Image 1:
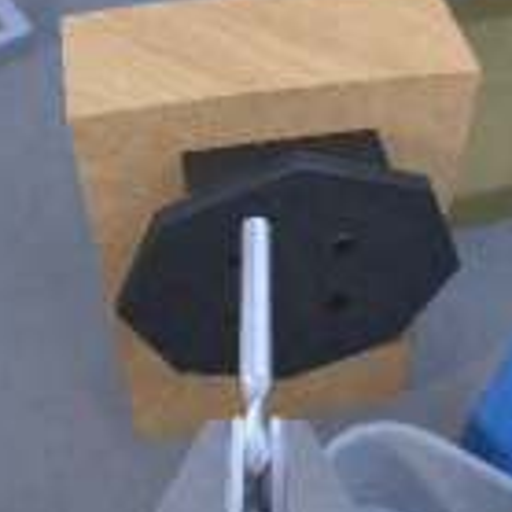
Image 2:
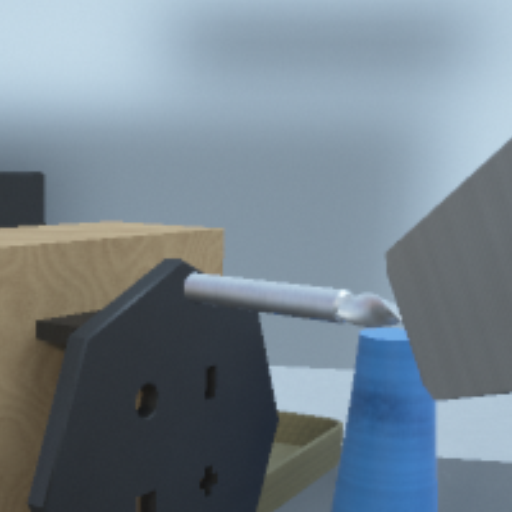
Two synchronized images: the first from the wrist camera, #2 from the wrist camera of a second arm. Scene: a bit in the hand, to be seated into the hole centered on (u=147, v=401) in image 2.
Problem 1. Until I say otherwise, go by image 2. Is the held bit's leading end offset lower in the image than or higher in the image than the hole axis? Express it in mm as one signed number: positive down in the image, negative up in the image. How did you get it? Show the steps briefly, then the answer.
Leading end at (192, 287), hole at (147, 401)
Gap along the axis ≈ 8.3 mm
Pushed straight in, it lands at (149, 282)
Its miss has a component of 117.1 px up in the image
Scale that way ≈ 6.36 px/mm
Offset = 117.1 / 6.36 = 18.4 mm
Answer: -18.4
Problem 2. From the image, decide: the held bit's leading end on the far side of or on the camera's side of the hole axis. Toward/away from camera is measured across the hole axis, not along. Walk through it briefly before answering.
Image 2: leading end at (192, 287), hole at (147, 401)
Image 1: leading end at (255, 224), hole at (245, 258)
Let g be the gap along the axis, d the offset away from image 2's camera, and s the offset downward in image 2
s ≈ -18.4 mm
In image 2 it looks 3.5 mm out along the axis: 0.8 g + 0.6 d + 0.04 s = 3.5
In image 1 it looks 2.7 mm across the axis (right is positive): 0.94 d - 0.35 s = 2.7
Solving: g = 8.3 mm, d = -4.0 mm
Answer: camera's side
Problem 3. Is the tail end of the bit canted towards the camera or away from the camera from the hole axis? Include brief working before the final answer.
Leading end at (192, 287)
30 mm back along its center line: (352, 308)
If it were straight, that would be at (374, 306)
The difference has a component of 18.1 px towards the camera
At about 3.33 px/mm, that's 18.1 / 3.33 = 5.4 mm
Its tail end leans asin(5.4 / 30) = 10° that way, so its leading end points away from the camera
Answer: towards
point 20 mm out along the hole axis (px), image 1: (267, 353)
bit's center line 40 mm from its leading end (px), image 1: (255, 458)
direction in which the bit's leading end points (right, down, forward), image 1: [0.00, -0.88, 0.48]
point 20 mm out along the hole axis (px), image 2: (252, 421)
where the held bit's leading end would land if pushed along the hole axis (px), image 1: (246, 186)
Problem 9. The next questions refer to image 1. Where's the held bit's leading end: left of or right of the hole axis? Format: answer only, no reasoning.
right
